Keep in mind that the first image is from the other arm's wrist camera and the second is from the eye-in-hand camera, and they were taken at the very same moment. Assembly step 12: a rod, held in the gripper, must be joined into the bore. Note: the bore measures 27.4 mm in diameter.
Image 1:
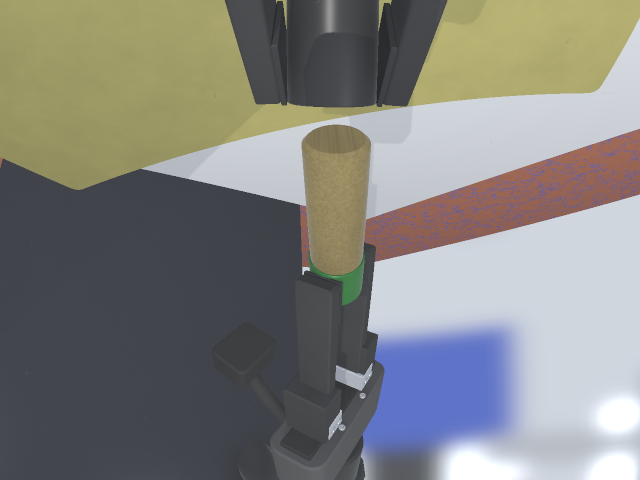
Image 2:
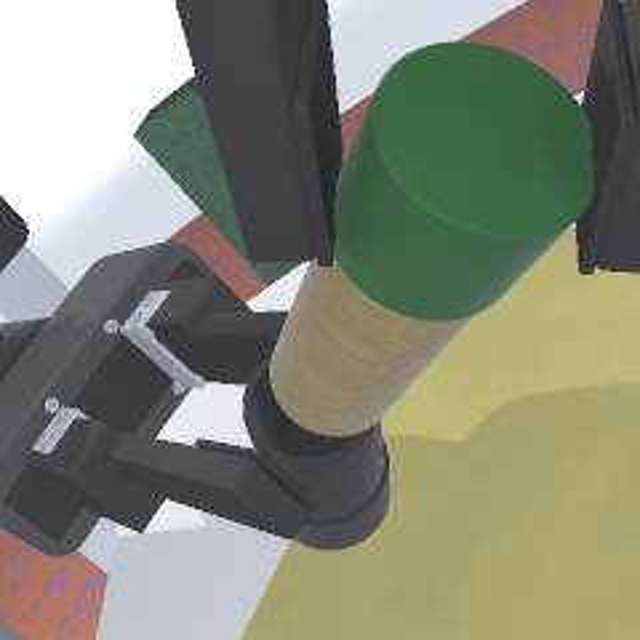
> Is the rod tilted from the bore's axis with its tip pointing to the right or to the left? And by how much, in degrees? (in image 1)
Left, 1°
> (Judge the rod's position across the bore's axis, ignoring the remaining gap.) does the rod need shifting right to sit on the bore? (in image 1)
no
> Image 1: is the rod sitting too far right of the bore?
yes
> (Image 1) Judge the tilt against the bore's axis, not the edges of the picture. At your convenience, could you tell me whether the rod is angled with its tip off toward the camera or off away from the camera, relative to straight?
Toward
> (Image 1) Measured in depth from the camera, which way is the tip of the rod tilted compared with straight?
Toward the camera
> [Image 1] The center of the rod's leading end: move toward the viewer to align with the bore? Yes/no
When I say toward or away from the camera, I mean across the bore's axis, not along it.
Yes
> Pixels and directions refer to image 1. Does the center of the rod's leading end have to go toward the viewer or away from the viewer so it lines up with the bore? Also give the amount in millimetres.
Toward, 5.8 mm
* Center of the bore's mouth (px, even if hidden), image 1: (331, 102)
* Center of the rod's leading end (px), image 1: (336, 138)
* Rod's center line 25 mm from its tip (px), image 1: (336, 189)
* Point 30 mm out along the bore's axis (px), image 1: (330, 180)
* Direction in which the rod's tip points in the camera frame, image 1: [-0.03, -0.69, -0.72]
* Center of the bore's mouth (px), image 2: (310, 401)
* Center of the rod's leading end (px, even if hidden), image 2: (332, 377)
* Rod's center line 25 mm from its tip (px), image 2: (359, 334)
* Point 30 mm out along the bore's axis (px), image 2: (296, 337)
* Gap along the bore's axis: 14.6 mm
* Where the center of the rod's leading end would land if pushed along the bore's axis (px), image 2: (336, 406)
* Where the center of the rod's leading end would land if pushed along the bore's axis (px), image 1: (336, 100)
